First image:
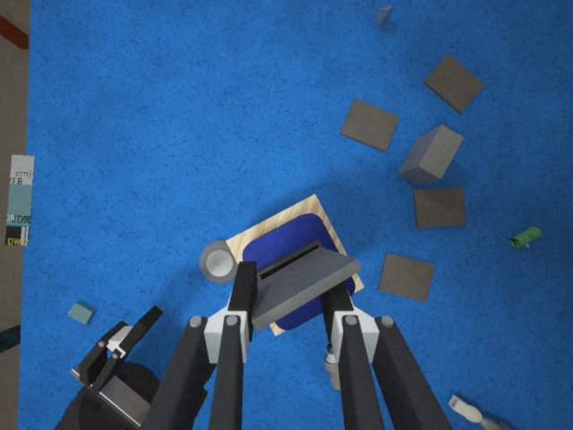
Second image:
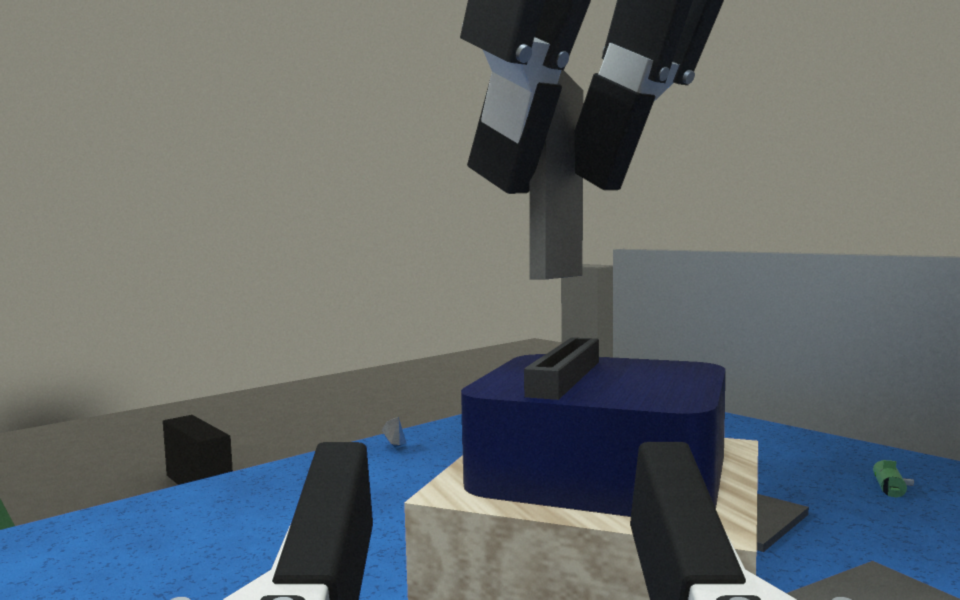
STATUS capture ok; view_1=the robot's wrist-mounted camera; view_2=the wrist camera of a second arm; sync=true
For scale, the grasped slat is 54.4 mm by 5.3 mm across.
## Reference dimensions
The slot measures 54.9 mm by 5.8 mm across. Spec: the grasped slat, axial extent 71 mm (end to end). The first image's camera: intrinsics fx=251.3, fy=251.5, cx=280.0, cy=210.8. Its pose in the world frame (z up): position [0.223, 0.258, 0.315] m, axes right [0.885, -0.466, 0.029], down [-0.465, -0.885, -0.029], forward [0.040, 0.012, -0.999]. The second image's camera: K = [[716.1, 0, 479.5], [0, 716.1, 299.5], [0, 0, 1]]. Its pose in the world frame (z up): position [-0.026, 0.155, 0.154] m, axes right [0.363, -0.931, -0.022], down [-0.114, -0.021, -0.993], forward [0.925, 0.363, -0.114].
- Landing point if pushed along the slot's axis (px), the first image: (287, 262)
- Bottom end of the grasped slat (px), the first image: (289, 268)
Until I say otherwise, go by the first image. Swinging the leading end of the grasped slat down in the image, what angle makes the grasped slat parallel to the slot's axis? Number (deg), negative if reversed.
-2
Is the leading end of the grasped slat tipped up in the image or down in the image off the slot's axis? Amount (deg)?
2 deg down
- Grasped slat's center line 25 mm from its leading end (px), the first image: (294, 275)
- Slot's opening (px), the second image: (565, 351)
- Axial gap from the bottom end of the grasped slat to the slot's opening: 27 mm
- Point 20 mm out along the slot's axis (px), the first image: (292, 267)
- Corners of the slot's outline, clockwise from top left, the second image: (534, 366), (575, 338), (590, 339), (552, 367)
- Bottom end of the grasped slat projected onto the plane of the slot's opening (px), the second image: (559, 352)
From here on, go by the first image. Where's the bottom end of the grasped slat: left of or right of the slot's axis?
Left
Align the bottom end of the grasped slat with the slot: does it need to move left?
No
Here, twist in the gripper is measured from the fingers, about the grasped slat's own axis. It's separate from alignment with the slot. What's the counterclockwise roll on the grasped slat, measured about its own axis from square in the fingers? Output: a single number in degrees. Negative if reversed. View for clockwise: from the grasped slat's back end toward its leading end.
29
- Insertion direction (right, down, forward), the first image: [-0.03, 0.03, 1.00]
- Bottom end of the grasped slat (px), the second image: (558, 277)
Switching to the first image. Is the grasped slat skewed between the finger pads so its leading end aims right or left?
Left
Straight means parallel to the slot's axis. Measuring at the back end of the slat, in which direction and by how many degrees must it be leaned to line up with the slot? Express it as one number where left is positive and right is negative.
+3°
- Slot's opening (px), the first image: (290, 262)
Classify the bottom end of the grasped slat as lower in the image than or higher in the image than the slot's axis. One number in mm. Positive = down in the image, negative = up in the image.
-1
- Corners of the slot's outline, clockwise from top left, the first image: (259, 275), (317, 244), (321, 250), (262, 281)
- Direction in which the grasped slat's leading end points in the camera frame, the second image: [0.00, 1.00, 0.06]
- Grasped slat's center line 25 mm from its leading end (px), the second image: (558, 205)
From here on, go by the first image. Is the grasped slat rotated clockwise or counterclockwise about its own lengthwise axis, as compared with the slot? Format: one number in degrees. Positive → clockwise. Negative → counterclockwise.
-1
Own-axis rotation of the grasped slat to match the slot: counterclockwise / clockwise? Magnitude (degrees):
1 deg clockwise
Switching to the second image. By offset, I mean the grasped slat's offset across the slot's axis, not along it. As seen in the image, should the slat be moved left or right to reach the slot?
Right
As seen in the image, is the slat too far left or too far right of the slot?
Too far left
